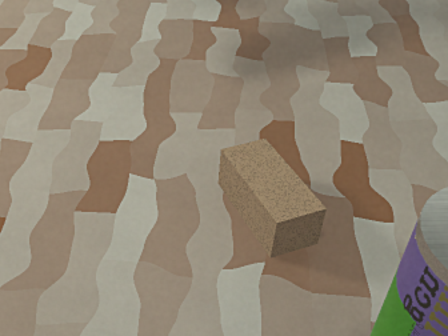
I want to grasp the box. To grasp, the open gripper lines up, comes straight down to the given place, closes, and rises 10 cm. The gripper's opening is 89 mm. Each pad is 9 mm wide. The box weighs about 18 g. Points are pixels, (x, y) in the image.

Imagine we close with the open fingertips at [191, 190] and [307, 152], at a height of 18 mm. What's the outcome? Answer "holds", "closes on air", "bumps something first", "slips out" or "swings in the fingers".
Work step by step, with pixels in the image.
Way in: clear.
The fingers overlap it by 12 mm from their tips.
Width at the pads: 32 mm
Once gripped, the pads press on it about 5° from head-on.
Weight: about 18 g
Center of mass: [267, 195], 22 mm horizontally from the middle of where it's gripped
The pads can hold that.
Answer: holds
